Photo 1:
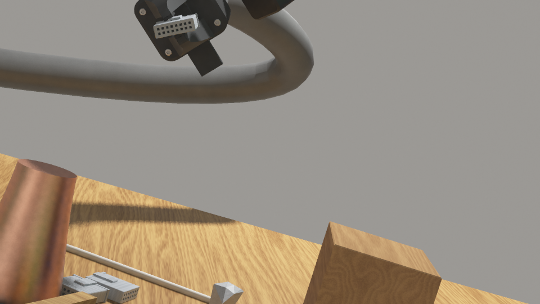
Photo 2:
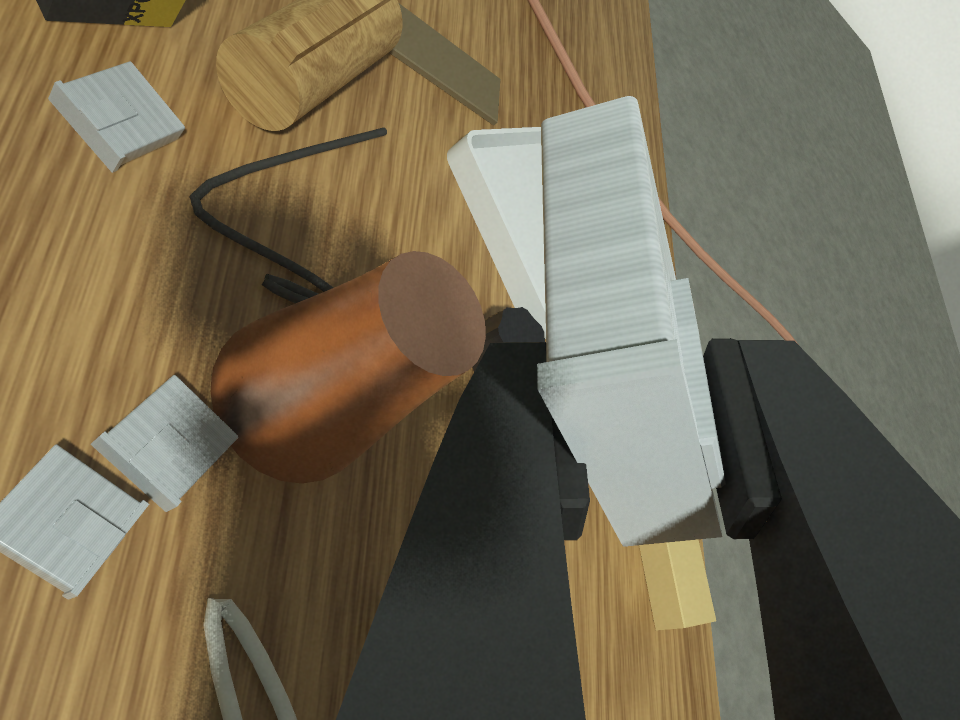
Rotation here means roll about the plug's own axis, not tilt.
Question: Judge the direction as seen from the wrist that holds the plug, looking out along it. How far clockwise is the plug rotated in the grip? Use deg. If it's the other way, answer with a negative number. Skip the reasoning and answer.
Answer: -19.5
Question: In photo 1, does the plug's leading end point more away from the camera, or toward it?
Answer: toward
